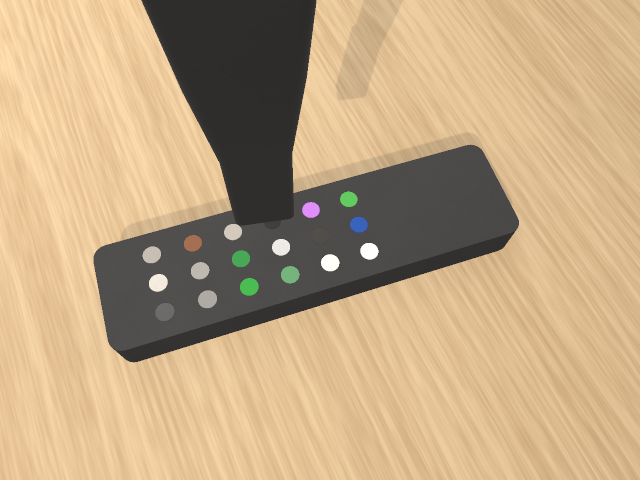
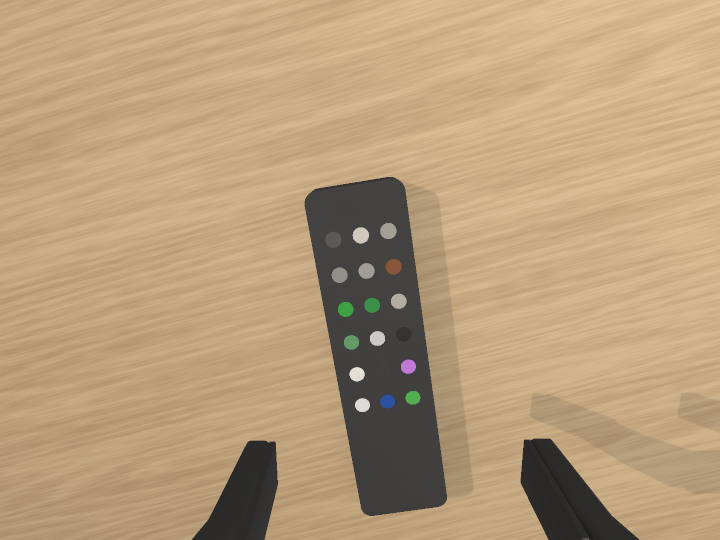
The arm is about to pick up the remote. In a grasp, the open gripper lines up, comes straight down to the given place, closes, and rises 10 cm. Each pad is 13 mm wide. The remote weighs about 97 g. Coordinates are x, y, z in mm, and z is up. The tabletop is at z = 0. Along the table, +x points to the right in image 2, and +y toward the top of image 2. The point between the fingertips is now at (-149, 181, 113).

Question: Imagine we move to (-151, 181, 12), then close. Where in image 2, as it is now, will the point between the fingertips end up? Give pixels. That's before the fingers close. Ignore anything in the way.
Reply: (375, 323)

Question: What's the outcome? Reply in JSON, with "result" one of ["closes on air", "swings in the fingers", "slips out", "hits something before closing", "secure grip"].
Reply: {"result": "secure grip"}

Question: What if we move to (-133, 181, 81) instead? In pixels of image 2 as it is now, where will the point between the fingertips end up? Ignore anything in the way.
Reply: (438, 399)

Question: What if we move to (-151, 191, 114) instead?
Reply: (390, 428)
